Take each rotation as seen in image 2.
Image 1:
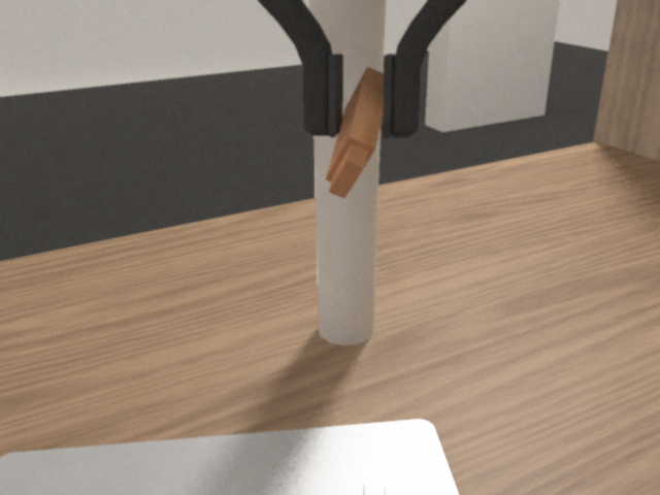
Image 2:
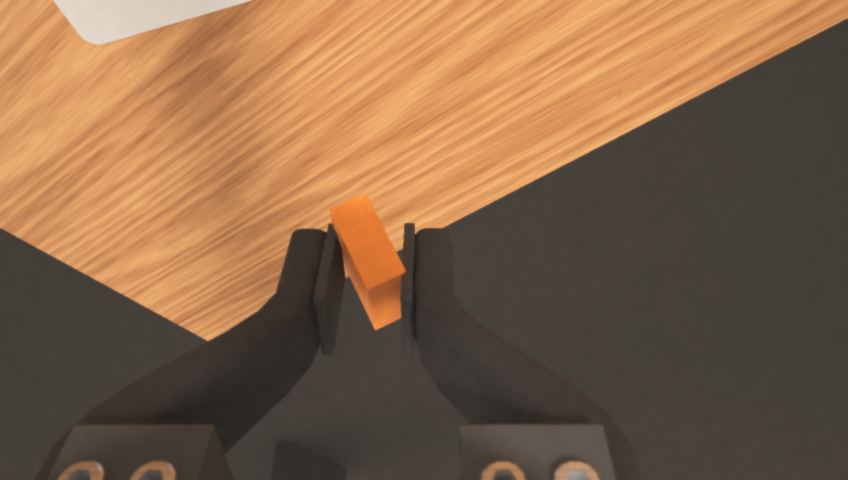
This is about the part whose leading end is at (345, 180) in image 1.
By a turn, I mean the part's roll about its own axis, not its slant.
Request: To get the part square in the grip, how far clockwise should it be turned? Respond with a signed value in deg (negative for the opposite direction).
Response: 26
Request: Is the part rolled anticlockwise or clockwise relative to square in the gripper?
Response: Anticlockwise
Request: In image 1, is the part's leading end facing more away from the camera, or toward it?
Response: Toward
